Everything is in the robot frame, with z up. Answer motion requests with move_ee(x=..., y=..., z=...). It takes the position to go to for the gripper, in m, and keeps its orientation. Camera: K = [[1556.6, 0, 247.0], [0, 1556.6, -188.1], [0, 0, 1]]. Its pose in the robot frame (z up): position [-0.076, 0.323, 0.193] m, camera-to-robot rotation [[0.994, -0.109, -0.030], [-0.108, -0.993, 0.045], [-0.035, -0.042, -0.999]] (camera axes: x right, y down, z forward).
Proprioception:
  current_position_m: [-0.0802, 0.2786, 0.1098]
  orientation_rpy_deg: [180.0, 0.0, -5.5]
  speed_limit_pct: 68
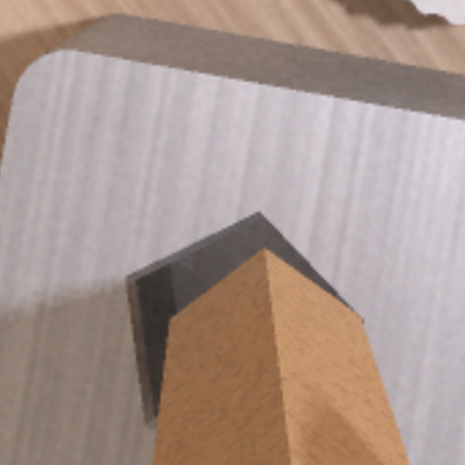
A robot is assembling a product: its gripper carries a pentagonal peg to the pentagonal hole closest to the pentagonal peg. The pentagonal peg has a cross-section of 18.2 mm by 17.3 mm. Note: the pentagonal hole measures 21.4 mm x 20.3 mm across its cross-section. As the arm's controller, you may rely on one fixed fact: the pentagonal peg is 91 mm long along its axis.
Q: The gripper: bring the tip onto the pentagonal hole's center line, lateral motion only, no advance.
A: move_ee(x=-0.0828, y=0.2797, z=0.1098)

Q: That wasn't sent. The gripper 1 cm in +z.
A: move_ee(x=-0.0802, y=0.2786, z=0.1198)
